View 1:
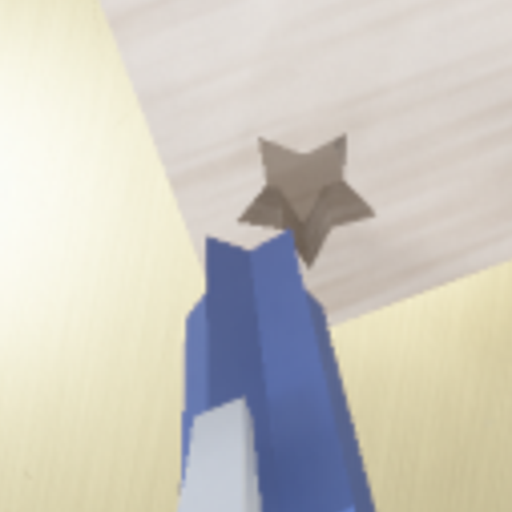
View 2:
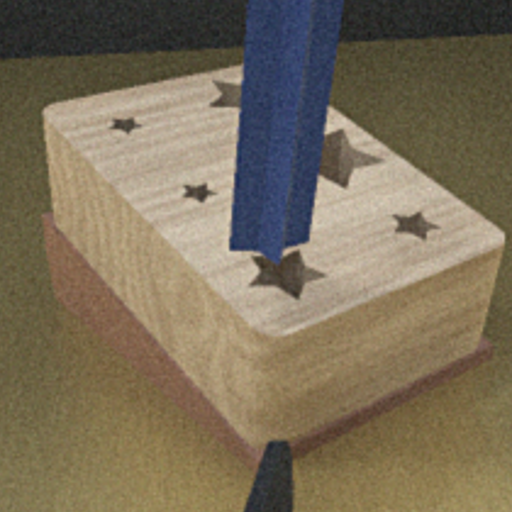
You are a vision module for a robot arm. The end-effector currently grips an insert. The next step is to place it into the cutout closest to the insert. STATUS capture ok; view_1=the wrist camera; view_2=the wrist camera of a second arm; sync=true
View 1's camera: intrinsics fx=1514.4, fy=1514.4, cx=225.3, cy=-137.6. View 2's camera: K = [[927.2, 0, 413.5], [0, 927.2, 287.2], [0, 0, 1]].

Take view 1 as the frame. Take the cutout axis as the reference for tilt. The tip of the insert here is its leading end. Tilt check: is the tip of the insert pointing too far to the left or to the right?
left
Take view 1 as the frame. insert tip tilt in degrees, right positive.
-2
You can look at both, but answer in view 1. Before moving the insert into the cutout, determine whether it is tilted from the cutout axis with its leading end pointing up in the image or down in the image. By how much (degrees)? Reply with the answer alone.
1° up
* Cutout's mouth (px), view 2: [285, 272]
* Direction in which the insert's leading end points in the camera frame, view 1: [-0.02, -0.02, 1.00]
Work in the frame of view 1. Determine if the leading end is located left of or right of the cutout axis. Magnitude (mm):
10 mm left
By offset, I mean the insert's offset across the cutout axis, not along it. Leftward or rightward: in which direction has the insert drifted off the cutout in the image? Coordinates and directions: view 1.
Leftward
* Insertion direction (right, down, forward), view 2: [-0.15, 0.78, 0.61]
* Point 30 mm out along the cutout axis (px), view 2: [291, 189]
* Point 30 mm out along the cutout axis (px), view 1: [312, 238]
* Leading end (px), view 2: [265, 238]
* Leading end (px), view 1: [252, 289]
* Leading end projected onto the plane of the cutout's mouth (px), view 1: [252, 255]
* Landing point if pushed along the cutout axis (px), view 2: [261, 298]
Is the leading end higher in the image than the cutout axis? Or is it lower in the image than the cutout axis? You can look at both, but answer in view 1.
Lower
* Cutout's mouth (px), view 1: [305, 195]
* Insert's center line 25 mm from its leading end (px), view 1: [258, 340]
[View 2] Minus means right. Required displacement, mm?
-6 mm
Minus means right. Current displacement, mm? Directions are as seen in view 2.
6 mm
